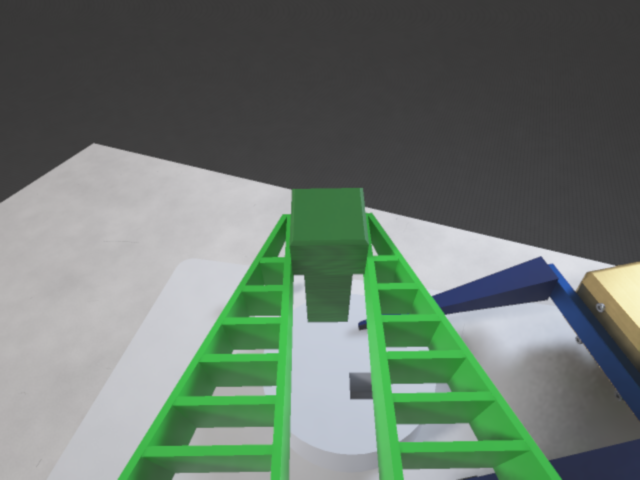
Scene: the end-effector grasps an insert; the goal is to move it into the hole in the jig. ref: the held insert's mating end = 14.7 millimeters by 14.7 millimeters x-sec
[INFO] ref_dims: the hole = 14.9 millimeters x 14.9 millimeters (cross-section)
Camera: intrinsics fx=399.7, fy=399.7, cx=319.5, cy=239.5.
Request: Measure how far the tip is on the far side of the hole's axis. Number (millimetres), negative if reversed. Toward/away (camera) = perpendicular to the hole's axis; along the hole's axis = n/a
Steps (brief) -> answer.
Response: Tip at (327, 304), hole at (363, 385)
Gap along the axis ≈ 83.4 mm
Pushed straight in, it lands at (329, 402)
Its miss has a component of 19.5 px toward the camera
Scale that way ≈ 1.84 px/mm
Offset = 19.5 / 1.84 = 10.6 mm
Answer: -10.6

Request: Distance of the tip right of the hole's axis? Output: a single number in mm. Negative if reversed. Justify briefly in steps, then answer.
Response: Tip at (327, 304), hole at (363, 385)
Gap along the axis ≈ 83.4 mm
Pushed straight in, it lands at (329, 402)
Its miss has a component of 33.4 px left
Scale that way ≈ 1.91 px/mm
Offset = 33.4 / 1.91 = 17.5 mm
Answer: -17.5

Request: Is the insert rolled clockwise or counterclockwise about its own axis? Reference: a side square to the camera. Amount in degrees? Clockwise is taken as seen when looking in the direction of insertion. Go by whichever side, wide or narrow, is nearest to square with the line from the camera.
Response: 2° counterclockwise

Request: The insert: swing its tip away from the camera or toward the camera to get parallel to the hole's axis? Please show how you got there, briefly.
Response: If it were straight, the insert would be seen about 37° from end-on
It's seen about 28° from end-on
Its rear end leans 37 - 28 = 9° toward the camera, so its tip points away from the camera
Answer: toward
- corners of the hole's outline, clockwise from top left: (349, 372), (376, 372), (378, 399), (350, 399)
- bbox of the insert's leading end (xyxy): [307, 287, 347, 322]
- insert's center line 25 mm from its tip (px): (327, 267)
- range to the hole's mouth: 22.8 cm
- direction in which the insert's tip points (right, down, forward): [0.01, 0.61, 0.79]
